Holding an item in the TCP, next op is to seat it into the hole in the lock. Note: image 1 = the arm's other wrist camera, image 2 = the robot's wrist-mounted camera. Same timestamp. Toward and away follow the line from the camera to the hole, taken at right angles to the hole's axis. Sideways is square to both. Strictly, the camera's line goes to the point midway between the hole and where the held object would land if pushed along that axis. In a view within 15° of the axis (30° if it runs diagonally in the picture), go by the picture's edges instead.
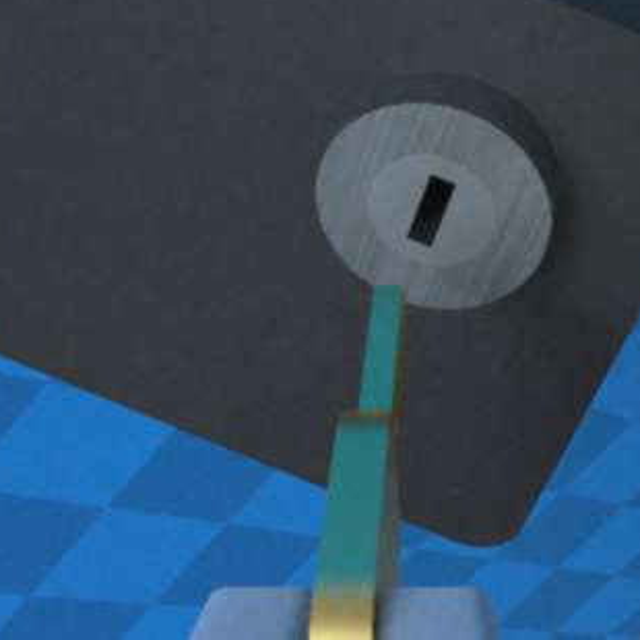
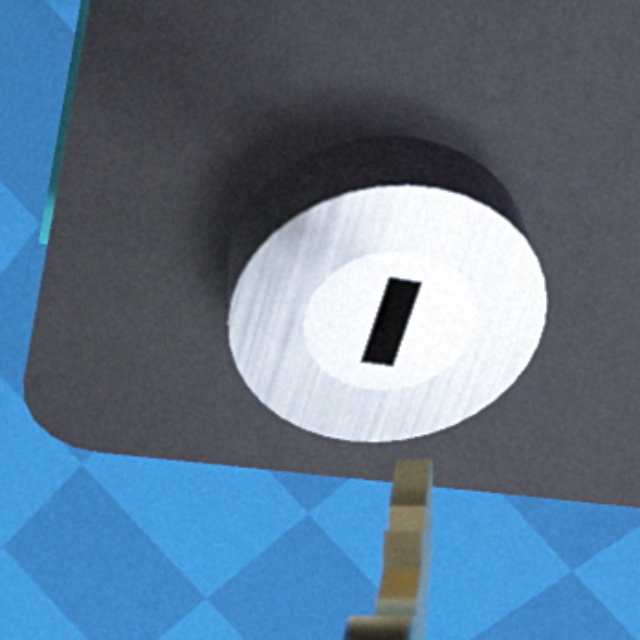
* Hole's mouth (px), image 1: (431, 211)
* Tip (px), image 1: (392, 300)
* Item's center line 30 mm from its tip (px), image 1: (363, 589)
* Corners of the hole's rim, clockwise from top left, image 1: (430, 173), (456, 183), (431, 247), (406, 237)
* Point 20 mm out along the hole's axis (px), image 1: (383, 323)
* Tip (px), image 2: (415, 472)
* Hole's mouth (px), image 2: (391, 322)
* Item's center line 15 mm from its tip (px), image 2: (399, 629)
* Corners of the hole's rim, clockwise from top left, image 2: (388, 275), (423, 280), (393, 367), (359, 362)
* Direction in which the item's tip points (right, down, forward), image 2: [0.00, -0.48, 0.88]
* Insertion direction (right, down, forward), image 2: [-0.19, -0.53, 0.83]
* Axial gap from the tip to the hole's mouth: 17 mm
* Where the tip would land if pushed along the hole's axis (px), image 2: (389, 330)
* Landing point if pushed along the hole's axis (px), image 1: (432, 204)

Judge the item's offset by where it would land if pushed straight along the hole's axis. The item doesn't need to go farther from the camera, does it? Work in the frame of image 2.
No, it doesn't.

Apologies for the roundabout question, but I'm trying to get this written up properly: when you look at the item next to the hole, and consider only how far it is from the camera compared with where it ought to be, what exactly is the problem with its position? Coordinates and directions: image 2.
It's too far from the camera

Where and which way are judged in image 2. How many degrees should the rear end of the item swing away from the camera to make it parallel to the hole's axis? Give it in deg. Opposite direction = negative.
5

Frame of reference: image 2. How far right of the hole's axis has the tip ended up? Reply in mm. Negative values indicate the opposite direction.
0

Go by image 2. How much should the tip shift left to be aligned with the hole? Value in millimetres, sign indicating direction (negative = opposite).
0

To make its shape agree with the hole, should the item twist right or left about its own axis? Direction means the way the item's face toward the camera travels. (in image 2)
Right

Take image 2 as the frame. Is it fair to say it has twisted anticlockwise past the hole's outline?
Yes

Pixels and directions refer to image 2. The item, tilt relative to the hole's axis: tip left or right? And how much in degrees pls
Right, 11 degrees

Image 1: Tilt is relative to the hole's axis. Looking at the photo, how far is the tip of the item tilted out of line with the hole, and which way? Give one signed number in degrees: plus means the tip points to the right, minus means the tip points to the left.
-12°

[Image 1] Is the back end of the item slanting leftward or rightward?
It slants rightward.
